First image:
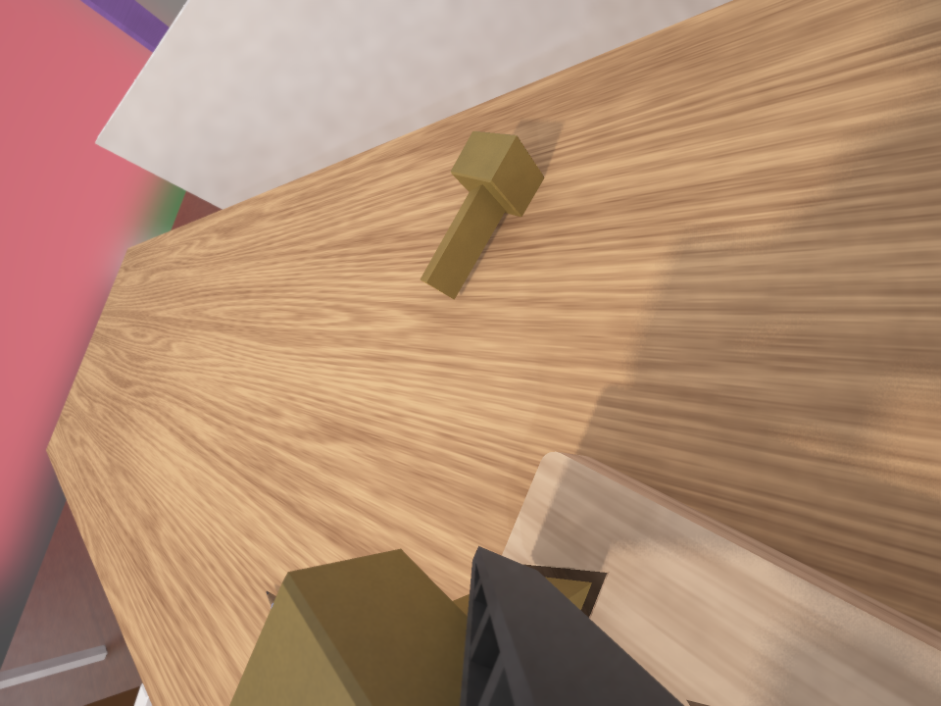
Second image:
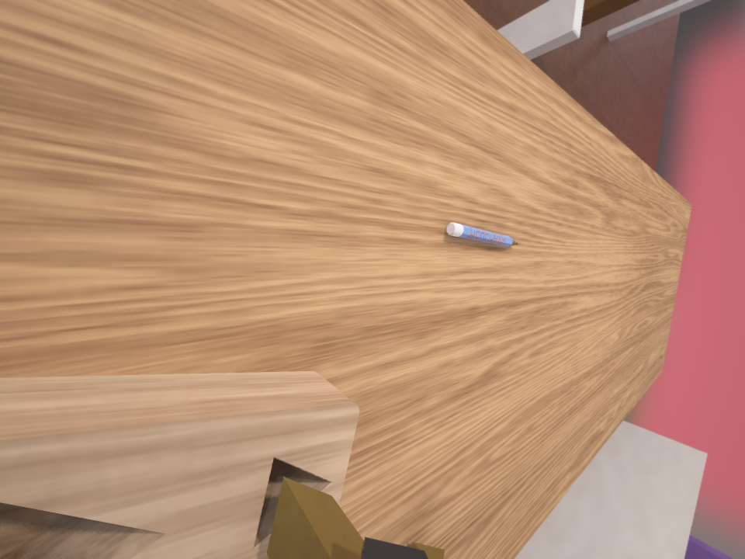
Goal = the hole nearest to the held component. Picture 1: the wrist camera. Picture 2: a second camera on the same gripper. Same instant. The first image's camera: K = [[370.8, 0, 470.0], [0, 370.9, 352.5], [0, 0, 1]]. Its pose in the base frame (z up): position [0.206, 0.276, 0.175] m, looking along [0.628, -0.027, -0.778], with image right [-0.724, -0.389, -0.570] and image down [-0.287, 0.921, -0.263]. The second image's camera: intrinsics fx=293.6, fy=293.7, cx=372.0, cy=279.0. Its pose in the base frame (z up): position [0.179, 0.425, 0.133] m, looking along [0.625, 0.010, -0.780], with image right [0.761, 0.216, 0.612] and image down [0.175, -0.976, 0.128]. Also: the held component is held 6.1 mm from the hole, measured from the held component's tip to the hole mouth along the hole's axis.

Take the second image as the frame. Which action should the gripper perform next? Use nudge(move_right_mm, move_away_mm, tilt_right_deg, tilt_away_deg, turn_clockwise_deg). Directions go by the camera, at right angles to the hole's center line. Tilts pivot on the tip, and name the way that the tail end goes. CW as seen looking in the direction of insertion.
nudge(0.0, 0.1, 0, 0, 0)
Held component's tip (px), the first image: (554, 604)
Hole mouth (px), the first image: (561, 599)
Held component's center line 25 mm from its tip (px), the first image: (519, 628)
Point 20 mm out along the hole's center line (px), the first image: (536, 616)
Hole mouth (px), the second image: (289, 496)
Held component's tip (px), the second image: (295, 507)
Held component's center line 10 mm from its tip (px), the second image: (307, 529)
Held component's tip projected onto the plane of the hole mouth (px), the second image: (289, 496)
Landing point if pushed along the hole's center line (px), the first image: (561, 600)
